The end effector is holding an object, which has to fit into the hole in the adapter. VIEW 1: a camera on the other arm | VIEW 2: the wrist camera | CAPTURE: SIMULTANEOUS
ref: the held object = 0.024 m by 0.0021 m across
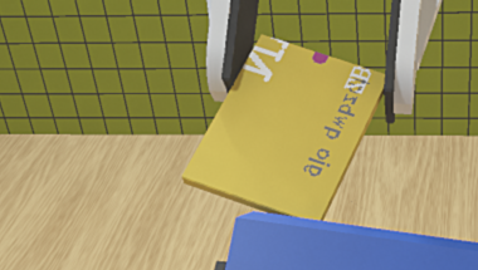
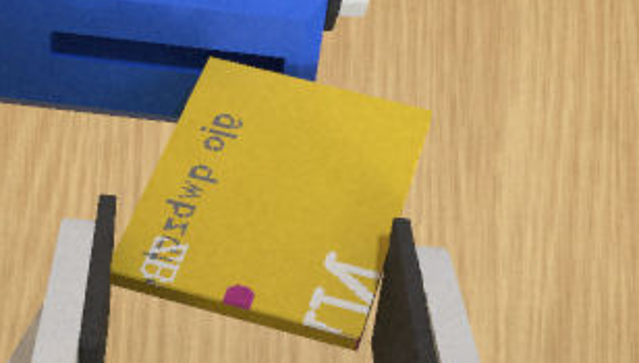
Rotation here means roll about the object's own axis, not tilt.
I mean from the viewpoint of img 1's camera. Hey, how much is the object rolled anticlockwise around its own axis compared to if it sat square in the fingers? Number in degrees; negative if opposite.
-2
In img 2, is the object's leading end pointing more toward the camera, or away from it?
away
